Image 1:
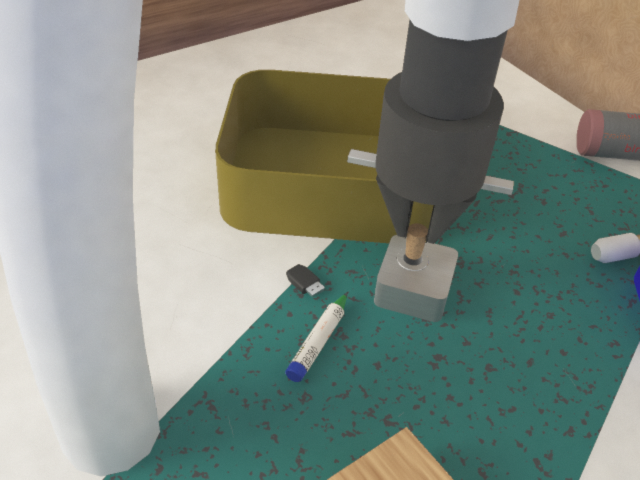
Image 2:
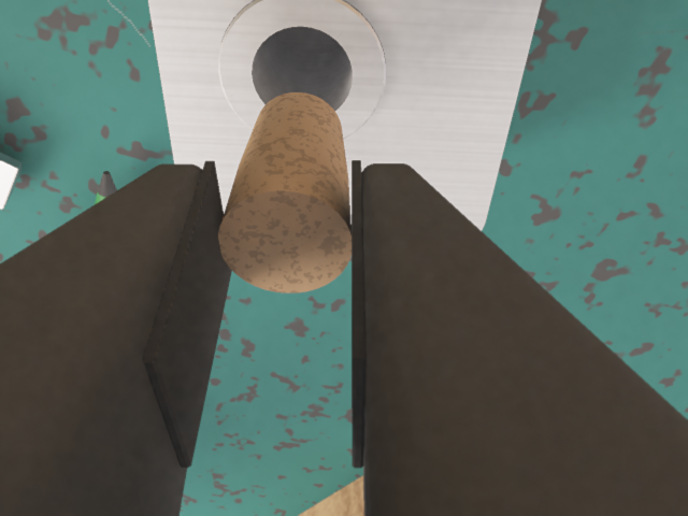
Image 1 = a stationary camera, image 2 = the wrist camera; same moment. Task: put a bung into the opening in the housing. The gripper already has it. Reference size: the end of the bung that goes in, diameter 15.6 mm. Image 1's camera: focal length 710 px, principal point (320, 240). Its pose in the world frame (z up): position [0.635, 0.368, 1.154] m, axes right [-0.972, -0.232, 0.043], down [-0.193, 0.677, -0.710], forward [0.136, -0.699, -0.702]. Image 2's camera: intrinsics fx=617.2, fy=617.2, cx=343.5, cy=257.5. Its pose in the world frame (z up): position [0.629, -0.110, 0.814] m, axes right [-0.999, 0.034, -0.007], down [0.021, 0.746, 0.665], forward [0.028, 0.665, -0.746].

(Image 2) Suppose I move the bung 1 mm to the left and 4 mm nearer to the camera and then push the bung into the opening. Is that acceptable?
Yes. It's already straight, so go ahead.
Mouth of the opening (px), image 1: (412, 258)
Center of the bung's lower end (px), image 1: (413, 253)
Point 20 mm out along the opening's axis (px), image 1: (416, 242)
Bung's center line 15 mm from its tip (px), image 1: (415, 241)
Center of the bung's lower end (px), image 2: (299, 132)
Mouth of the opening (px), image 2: (302, 76)
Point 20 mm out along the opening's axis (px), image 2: (294, 140)
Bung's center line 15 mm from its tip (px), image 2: (292, 187)
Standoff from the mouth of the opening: 10 mm
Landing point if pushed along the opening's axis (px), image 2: (302, 100)
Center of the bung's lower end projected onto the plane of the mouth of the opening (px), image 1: (411, 262)
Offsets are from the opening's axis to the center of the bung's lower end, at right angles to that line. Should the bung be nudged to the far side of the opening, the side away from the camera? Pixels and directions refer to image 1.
Yes
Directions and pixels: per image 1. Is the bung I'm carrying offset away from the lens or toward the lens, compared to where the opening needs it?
It's offset toward the lens.
